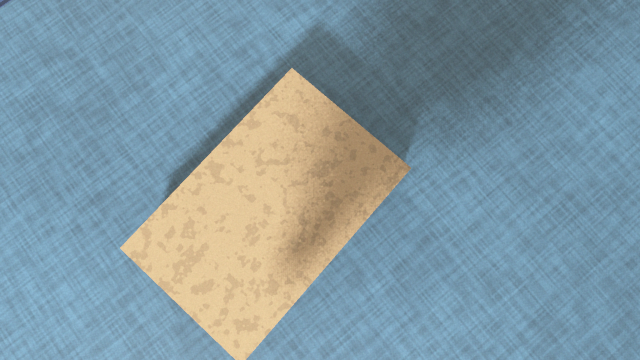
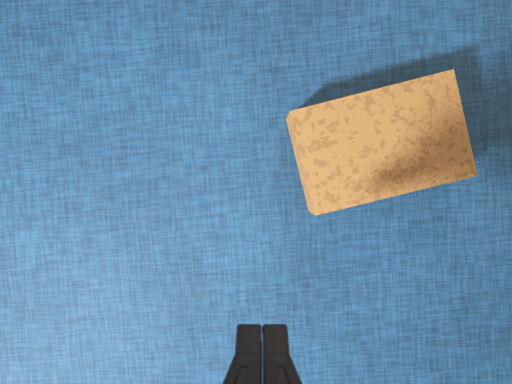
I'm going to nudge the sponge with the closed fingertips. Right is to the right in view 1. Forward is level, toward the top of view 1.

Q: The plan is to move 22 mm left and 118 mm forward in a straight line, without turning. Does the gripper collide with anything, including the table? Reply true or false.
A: false
